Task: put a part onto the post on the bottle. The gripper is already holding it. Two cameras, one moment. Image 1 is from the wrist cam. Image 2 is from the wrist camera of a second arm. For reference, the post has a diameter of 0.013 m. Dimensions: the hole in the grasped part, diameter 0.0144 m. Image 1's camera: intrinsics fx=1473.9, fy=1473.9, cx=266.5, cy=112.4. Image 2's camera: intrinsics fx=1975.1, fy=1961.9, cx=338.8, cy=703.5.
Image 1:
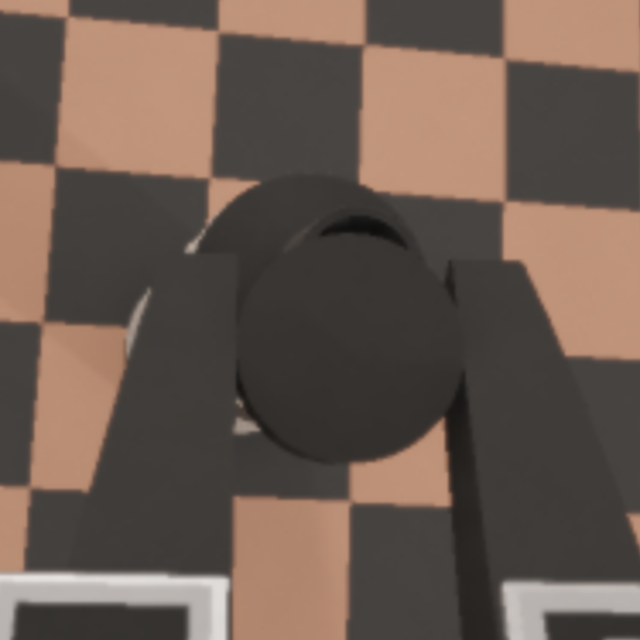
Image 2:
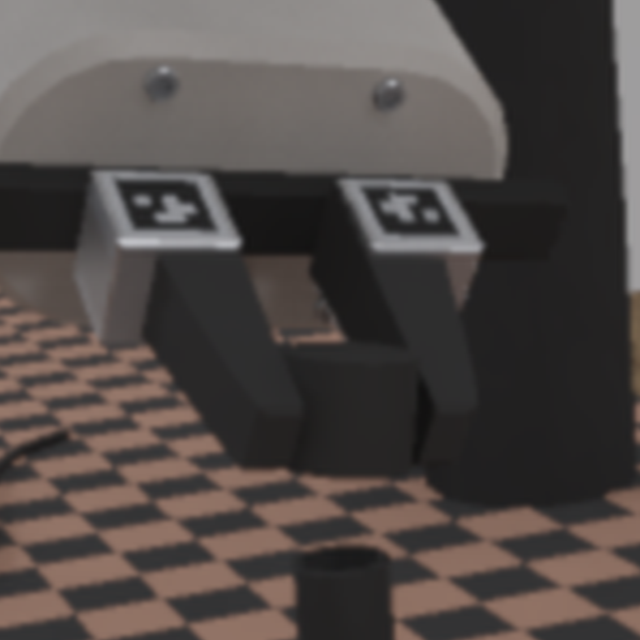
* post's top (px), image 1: (361, 268)
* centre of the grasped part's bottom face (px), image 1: (334, 359)
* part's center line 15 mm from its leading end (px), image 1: (350, 346)
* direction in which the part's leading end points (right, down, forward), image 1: [-0.04, 0.23, 0.97]
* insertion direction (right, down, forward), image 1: [-0.18, 0.23, 0.96]
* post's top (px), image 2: (341, 558)
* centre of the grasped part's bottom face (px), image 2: (342, 465)
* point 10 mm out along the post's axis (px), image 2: (336, 484)
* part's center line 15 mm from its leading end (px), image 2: (349, 354)
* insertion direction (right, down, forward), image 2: [0.07, 0.93, 0.37]
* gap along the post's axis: 9.6 mm
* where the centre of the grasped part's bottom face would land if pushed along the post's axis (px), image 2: (347, 533)
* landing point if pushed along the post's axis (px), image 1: (312, 366)
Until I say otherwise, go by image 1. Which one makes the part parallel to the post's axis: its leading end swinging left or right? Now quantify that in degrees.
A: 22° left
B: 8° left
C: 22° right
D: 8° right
B
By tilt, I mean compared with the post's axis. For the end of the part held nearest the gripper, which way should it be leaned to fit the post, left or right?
right
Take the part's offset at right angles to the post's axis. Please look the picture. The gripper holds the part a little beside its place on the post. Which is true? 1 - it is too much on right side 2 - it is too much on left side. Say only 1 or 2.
2
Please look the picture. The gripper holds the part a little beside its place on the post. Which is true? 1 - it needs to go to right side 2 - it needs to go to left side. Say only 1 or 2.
1
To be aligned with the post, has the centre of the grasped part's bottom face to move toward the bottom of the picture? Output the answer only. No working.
no
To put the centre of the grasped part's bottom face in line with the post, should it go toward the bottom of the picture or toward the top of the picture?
up
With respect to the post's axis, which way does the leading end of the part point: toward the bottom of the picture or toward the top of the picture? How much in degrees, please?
0°
